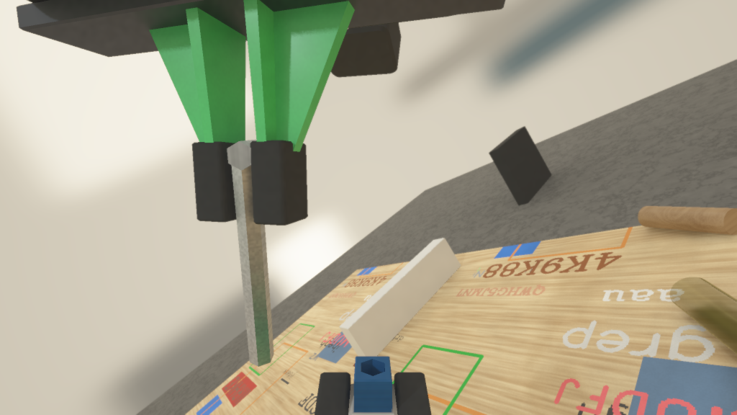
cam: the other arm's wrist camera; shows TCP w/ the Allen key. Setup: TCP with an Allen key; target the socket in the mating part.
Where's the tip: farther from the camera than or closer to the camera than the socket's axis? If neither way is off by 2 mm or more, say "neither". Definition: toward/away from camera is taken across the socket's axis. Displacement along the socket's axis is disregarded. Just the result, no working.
Farther
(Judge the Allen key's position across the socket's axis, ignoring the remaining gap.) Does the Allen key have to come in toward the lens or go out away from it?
in
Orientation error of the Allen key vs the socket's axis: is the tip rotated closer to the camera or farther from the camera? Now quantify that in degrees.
Farther, 7°
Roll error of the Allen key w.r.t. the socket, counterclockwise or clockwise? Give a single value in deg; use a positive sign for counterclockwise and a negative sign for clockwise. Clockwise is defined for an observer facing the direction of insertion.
+1
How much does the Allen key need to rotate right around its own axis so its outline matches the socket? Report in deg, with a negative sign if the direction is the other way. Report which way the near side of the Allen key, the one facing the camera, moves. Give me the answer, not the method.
-1
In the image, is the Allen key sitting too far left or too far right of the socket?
Left
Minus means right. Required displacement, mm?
-30 mm
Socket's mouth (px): (372, 367)
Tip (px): (262, 359)
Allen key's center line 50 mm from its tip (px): (247, 184)
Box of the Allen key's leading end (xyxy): [251, 352, 272, 366]
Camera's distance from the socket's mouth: 9.9 cm
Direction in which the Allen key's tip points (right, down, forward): [-0.01, 0.97, 0.24]
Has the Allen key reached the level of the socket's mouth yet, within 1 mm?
Yes
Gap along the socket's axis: 0 mm
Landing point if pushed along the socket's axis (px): (262, 360)
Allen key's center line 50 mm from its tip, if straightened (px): (254, 182)
